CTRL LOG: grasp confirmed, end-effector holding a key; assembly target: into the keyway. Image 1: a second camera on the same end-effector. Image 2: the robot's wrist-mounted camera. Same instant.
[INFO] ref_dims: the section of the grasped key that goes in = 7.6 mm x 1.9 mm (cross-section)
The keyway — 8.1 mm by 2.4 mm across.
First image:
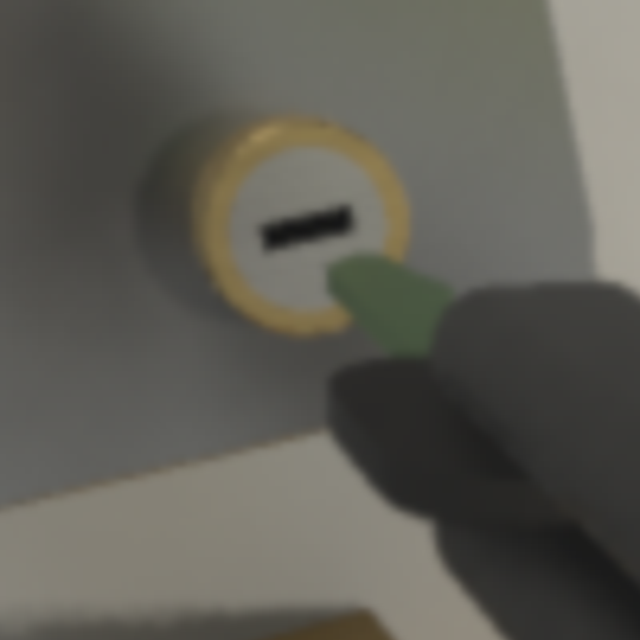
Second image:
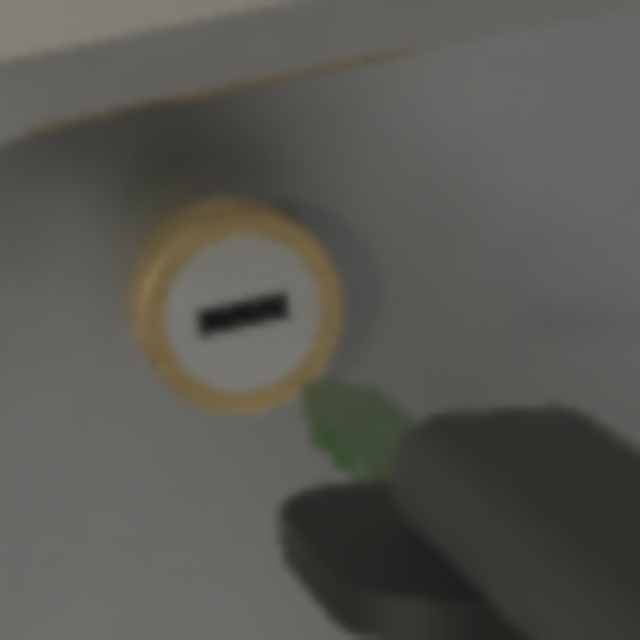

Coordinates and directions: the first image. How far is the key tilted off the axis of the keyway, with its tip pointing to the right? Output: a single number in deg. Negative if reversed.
-0.8
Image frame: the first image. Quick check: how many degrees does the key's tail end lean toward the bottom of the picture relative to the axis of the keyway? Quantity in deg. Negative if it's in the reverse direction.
3.8
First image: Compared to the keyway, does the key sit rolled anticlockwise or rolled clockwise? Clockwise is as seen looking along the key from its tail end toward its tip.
clockwise
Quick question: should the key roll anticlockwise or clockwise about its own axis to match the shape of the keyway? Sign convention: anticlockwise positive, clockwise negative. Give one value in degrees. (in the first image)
9.5
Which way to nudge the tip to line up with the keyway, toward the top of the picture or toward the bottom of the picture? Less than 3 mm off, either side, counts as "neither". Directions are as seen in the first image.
neither
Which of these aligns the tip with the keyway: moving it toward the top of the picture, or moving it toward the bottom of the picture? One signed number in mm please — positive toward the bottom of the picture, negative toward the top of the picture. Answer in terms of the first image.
0.5
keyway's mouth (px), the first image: [307, 228]
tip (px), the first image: [363, 266]
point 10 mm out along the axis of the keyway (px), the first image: [337, 248]
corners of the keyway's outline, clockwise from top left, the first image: [258, 224], [351, 203], [356, 232], [263, 253]
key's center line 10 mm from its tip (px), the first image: [401, 300]
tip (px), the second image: [317, 392]
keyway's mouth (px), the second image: [243, 314]
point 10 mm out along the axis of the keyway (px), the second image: [274, 348]
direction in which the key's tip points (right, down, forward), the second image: [-0.15, -0.01, 0.99]
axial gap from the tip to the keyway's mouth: 20.2 mm
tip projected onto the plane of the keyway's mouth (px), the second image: [250, 319]
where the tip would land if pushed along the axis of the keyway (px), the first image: [300, 222]
